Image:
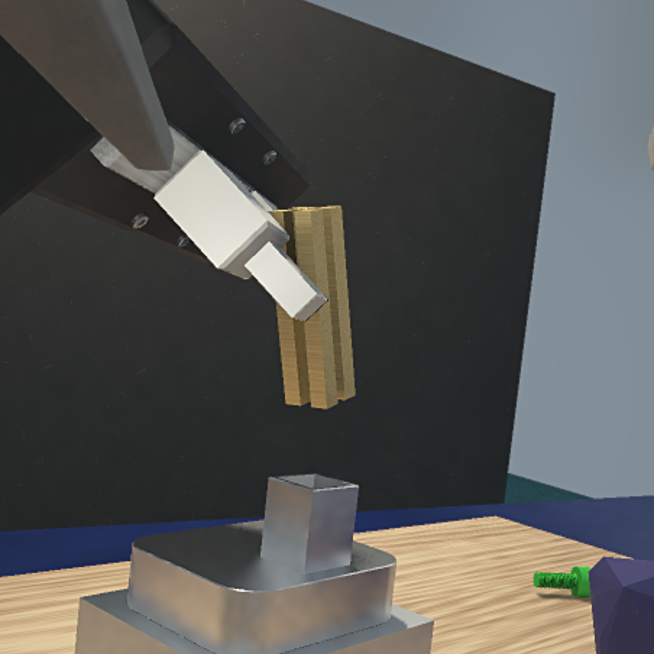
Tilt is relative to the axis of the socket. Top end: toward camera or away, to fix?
away
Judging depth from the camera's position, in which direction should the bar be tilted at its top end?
Away from the camera's position
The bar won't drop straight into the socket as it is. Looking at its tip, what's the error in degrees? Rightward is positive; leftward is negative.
+11°
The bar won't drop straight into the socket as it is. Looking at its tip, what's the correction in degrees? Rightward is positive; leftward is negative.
-11°
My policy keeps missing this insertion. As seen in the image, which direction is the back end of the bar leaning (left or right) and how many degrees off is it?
Left, 11 degrees
